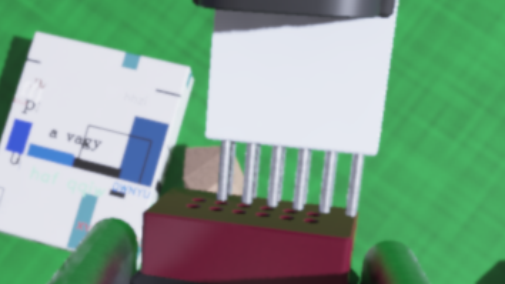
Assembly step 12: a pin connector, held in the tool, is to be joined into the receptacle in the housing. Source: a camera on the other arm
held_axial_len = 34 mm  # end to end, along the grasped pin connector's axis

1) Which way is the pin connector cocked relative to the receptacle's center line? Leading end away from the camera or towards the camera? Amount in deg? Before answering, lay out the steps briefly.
If it were straight, the pin connector would be seen about 75° from end-on
It's seen about 77° from end-on
Its tail end leans 77 - 75 = 2° away from the camera, so its leading end points towards the camera
Answer: towards, 2°
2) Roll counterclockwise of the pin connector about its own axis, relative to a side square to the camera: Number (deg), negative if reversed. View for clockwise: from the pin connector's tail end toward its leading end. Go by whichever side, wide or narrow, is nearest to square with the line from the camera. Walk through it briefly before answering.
Across its leading end, its midline runs from (224, 196) to (351, 211)
Square to the camera, that would run from (223, 198) to (351, 210)
So it's rolled about 7° clockwise
Answer: -7
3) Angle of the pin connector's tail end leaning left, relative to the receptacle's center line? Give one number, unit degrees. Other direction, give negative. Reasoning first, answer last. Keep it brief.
Leading end at (286, 203)
20 mm back along its center line: (302, 53)
If it were straight, that would be at (301, 53)
The difference has a component of 0.6 px right
At about 7.84 px/mm, that's 0.6 / 7.84 = 0.1 mm
Its tail end leans asin(0.1 / 20) = 0° that way
Answer: 0
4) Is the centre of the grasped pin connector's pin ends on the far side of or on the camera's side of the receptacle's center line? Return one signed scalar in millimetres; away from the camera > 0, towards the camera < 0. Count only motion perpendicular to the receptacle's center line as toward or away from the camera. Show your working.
Leading end at (286, 203), receptacle at (253, 210)
Gap along the axis ≈ 3.4 mm
Pushed straight in, it lands at (284, 227)
Its miss has a component of 14.5 px towards the camera
Scale that way ≈ 2.0 px/mm
Offset = 14.5 / 2.0 = 7.2 mm
Answer: -7.2
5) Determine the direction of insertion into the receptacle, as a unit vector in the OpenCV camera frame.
[-0.05, 0.94, 0.33]
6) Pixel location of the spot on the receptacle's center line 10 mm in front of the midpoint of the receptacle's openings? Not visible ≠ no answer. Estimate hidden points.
(259, 143)
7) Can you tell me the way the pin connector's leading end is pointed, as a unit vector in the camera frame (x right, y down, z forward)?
[-0.06, 0.95, 0.29]
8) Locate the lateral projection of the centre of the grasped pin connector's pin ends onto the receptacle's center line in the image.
(255, 188)
